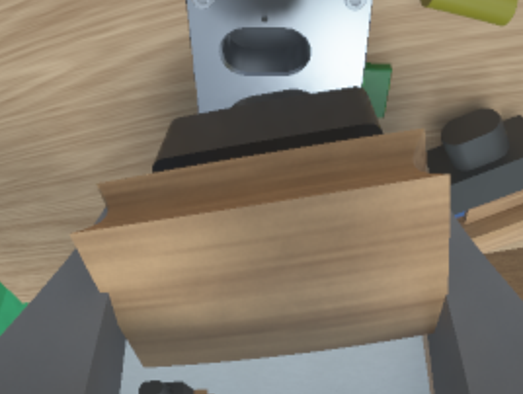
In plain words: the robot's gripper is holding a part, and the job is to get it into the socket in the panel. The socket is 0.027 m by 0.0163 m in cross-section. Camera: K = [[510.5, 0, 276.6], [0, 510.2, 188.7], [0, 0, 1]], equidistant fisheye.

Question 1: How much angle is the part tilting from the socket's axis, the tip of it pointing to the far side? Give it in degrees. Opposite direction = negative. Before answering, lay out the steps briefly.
Tip at [274, 118]
50 mm back along its center line: [272, 233]
If it were straight, that would be at [270, 276]
The difference has a component of 36.7 px to the near side
At about 2.98 px/mm, that's 36.7 / 2.98 = 12.3 mm
Its tail end leans asin(12.3 / 50) = 14° that way, so its tip points to the far side
So: 14

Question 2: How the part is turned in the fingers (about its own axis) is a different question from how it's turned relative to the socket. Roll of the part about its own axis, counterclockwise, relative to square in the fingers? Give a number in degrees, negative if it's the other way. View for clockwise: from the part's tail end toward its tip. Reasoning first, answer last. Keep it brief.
Across its tip, its midline runs from [229, 126] to [320, 110]
Square in the fingers, that would run from [228, 118] to [321, 118]
So it's rolled about 11° counterclockwise
So: 11

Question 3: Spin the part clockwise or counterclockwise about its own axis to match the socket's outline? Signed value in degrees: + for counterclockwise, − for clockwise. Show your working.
Across its tip, its midline runs from [229, 126] to [320, 110]
Matched to the socket, that would run from [228, 118] to [321, 118]
So it's rolled about 11° counterclockwise
So: -11

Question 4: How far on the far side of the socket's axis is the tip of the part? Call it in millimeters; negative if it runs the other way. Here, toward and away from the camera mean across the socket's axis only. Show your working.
Tip at [274, 118], socket at [265, 52]
Gap along the axis ≈ 30.3 mm
Pushed straight in, it lands at [276, 58]
Its miss has a component of 5.1 px to the far side
Scale that way ≈ 2.67 px/mm
Offset = 5.1 / 2.67 = 1.9 mm
So: 1.9

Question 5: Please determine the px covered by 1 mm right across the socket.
3.2
